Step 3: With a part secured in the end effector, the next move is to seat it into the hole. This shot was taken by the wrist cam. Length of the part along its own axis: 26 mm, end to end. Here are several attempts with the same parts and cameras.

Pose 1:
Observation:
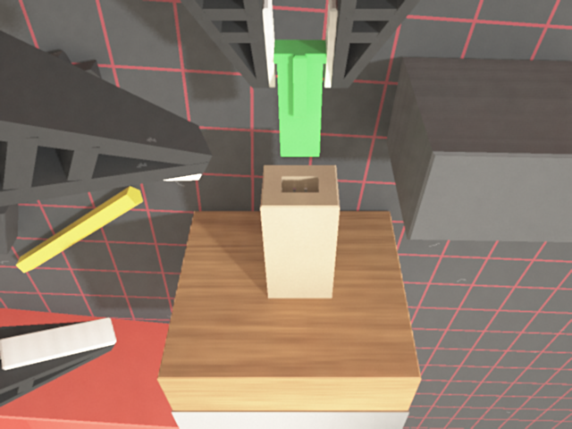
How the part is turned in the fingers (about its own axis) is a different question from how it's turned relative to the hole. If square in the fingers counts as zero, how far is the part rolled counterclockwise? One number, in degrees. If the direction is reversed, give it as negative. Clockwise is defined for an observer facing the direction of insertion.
0
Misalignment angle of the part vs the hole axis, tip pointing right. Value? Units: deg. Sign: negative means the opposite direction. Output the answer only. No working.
0
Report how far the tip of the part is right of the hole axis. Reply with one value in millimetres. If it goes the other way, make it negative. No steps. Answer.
0
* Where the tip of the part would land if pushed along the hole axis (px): (300, 184)

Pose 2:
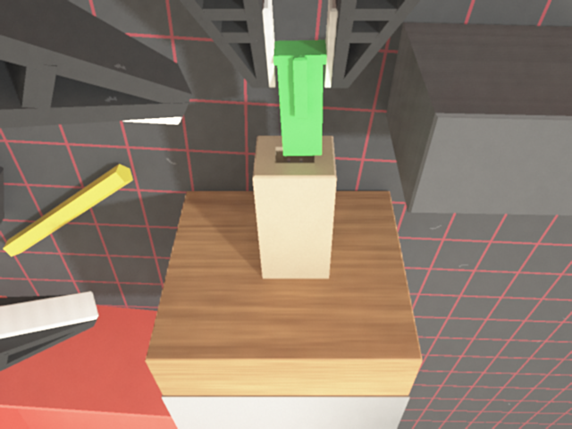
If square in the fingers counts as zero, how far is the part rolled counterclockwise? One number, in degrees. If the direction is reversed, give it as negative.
0
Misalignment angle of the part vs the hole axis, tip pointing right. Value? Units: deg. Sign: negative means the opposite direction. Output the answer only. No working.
1
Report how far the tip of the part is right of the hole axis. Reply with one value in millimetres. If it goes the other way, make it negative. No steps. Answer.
2
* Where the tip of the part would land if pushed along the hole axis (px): (302, 155)

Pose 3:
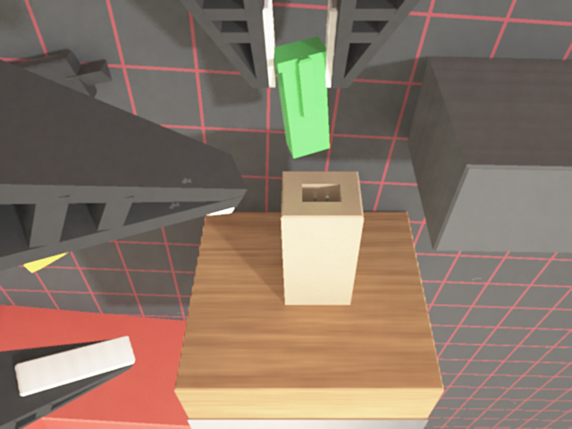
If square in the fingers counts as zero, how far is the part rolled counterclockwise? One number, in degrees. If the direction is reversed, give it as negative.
18
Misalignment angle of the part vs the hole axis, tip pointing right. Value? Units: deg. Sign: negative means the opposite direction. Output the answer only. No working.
5
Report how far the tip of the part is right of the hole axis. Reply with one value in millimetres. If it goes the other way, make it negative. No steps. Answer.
-4
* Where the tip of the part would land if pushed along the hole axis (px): (307, 173)

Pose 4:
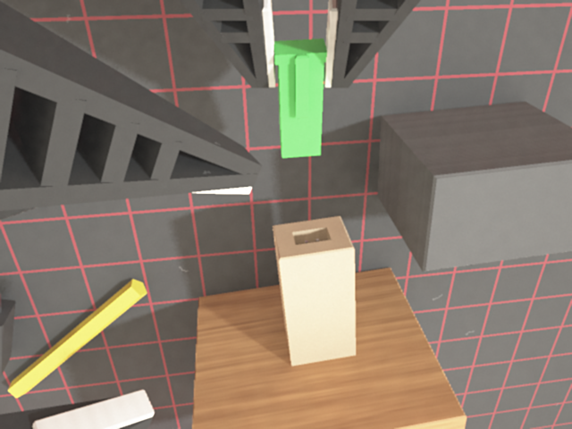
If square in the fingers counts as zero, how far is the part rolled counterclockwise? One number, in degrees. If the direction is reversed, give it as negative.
7
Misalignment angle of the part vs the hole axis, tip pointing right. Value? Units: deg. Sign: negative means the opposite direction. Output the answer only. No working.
-4
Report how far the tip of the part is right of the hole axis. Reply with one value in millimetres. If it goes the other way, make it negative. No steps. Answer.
-1
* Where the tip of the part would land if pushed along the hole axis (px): (306, 235)
